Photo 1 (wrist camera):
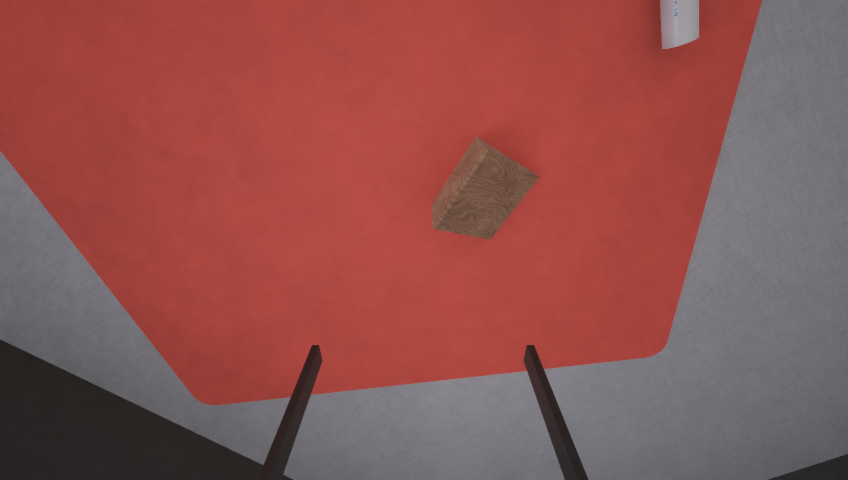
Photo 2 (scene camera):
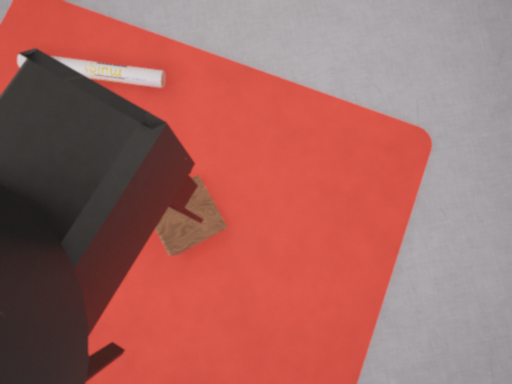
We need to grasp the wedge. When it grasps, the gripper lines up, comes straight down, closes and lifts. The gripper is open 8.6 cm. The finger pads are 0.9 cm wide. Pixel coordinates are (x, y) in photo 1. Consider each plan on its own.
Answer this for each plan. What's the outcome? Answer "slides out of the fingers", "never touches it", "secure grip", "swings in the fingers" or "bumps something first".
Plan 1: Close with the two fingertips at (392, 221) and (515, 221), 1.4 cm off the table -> slides out of the fingers
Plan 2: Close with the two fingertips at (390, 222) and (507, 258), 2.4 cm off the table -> never touches it
